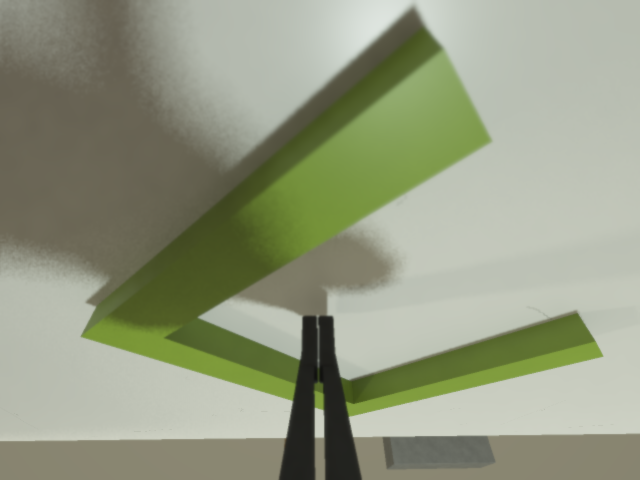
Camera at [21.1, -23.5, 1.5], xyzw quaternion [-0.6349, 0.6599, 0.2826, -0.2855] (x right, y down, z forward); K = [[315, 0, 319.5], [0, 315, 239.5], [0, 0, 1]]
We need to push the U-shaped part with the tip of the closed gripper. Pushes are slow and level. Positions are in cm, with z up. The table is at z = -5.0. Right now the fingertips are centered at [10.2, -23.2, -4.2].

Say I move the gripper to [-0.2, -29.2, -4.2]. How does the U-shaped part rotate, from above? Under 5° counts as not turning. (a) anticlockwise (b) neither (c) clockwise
b
